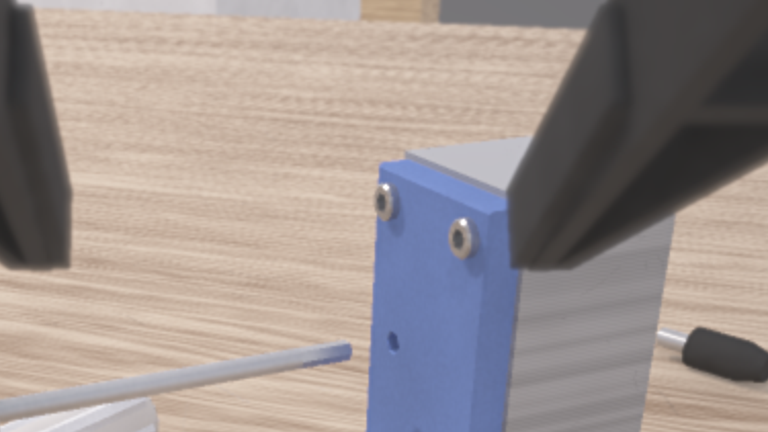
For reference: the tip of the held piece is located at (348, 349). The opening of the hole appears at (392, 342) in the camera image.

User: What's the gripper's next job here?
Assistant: It's lined up and straight, so guide it straight in.
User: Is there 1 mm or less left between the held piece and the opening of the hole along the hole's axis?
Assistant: no
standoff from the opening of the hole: 9.1 mm
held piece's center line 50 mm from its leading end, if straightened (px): (82, 395)
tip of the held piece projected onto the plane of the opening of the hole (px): (392, 342)
